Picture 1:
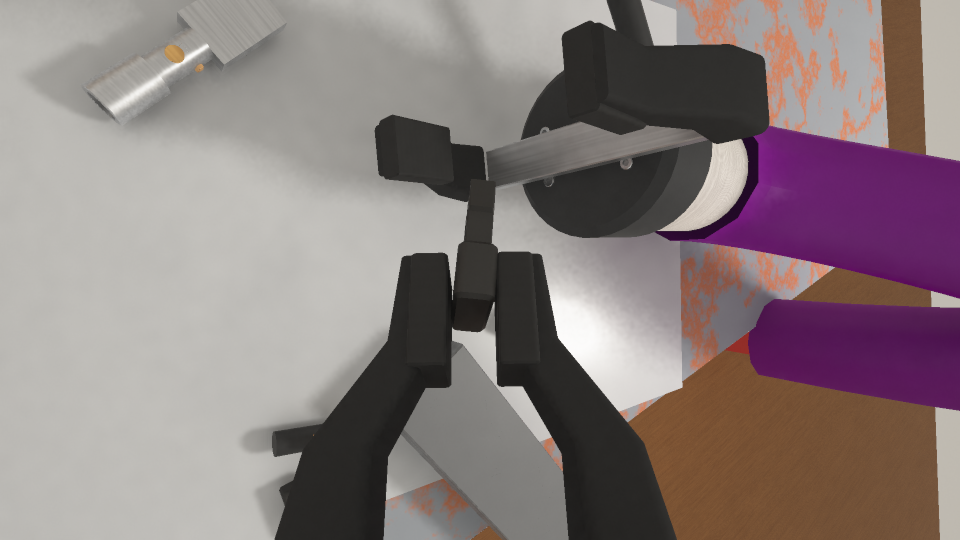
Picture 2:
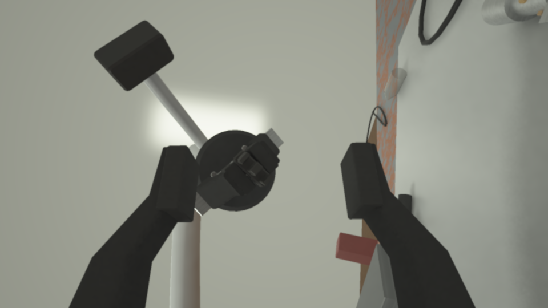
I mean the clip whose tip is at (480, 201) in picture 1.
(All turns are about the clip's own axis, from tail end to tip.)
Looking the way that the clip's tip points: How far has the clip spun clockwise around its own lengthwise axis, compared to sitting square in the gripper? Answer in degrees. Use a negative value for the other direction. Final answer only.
5
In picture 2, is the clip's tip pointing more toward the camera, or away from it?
Toward
